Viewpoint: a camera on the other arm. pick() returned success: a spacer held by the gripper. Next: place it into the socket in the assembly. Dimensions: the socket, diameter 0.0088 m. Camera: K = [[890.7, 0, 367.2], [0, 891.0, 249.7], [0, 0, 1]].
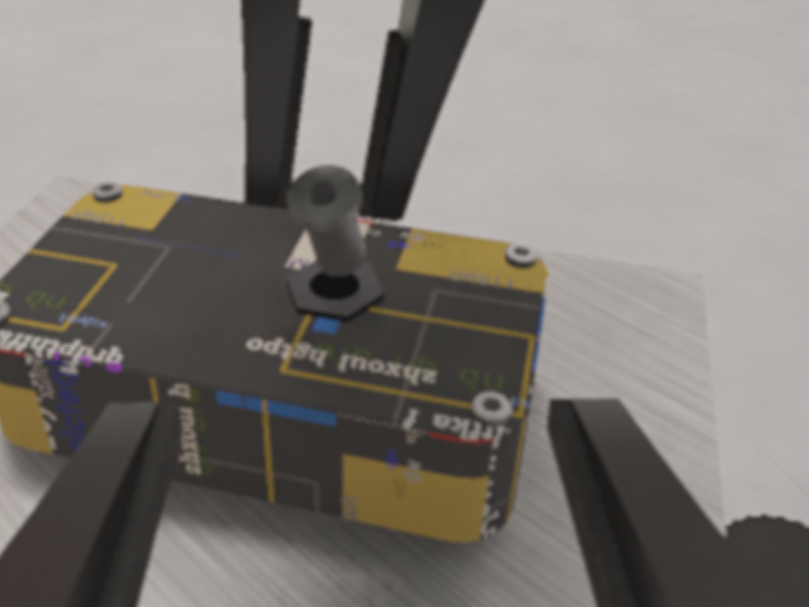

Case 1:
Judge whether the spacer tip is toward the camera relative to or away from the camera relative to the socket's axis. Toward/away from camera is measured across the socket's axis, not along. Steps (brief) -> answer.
Lower end at (340, 255), socket at (334, 284)
Gap along the axis ≈ 7.2 mm
Pushed straight in, it lands at (340, 289)
Its miss has a component of 5.3 px toward the camera
Scale that way ≈ 3.64 px/mm
Offset = 5.3 / 3.64 = 1.5 mm
=> toward

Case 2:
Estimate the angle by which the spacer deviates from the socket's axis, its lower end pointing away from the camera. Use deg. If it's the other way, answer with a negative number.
19

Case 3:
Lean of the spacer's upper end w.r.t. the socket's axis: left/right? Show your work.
Lower end at (340, 255)
10 mm back along its center line: (330, 218)
If it were straight, that would be at (340, 203)
The difference has a component of 10.2 px left
At about 6.44 px/mm, that's 10.2 / 6.44 = 1.6 mm
Its upper end leans asin(1.6 / 10) = 9° that way, so its lower end points right
=> left

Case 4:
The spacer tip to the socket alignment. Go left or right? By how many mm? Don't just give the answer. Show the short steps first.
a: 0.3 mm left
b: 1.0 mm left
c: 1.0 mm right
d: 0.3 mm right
Lower end at (340, 255), socket at (334, 284)
Gap along the axis ≈ 7.2 mm
Pushed straight in, it lands at (340, 289)
Its miss has a component of 6.2 px right
Scale that way ≈ 5.94 px/mm
Offset = 6.2 / 5.94 = 1.0 mm
=> b
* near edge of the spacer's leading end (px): (342, 275)
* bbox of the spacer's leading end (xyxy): [315, 234, 365, 276]
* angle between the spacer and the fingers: 30°
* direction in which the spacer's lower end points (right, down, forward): [0.13, 0.57, 0.81]
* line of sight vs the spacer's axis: 36°
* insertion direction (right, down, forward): [-0.01, 0.82, 0.58]
